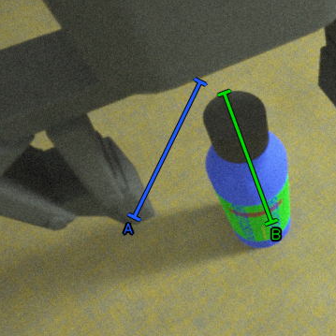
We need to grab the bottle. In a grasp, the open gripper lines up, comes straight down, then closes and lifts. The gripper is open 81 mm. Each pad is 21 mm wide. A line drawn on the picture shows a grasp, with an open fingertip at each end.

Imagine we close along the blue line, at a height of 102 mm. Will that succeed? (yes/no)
no
